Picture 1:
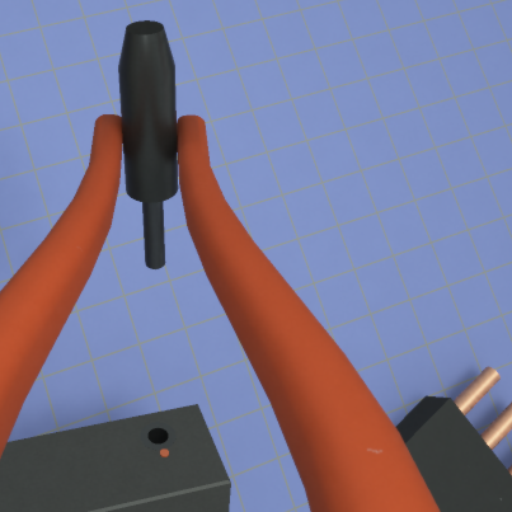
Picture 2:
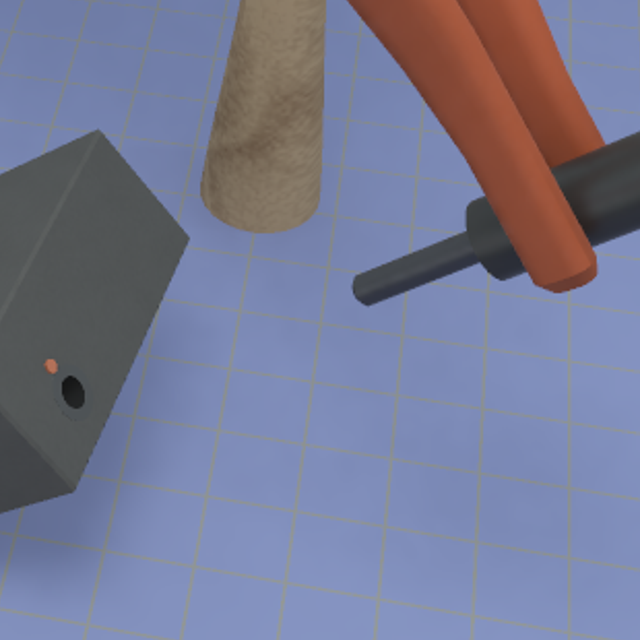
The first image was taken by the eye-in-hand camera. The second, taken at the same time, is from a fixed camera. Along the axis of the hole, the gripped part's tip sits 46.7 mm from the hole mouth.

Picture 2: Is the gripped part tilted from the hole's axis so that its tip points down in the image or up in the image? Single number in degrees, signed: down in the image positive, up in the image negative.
3
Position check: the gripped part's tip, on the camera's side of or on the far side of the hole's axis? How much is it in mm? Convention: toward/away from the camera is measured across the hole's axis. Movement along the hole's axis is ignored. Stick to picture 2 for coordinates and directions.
Far side, 1.1 mm
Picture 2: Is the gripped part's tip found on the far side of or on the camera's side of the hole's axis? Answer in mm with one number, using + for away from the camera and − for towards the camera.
1.1
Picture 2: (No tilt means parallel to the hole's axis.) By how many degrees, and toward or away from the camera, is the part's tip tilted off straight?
2 degrees, toward the camera.
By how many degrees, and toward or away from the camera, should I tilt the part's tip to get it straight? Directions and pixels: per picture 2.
2 degrees, away from the camera.
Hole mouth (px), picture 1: (158, 435)
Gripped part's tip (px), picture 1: (155, 265)
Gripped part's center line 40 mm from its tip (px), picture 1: (147, 81)
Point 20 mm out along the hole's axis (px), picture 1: (159, 368)
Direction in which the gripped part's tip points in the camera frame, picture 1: [0.03, 0.87, 0.49]
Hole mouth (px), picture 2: (73, 392)
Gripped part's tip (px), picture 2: (359, 292)
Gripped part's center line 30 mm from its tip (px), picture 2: (585, 202)
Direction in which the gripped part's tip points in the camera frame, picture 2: [-0.70, 0.34, 0.63]
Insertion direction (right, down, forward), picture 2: [-0.69, 0.30, 0.66]
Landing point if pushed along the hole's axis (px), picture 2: (77, 388)
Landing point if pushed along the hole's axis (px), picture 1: (153, 436)
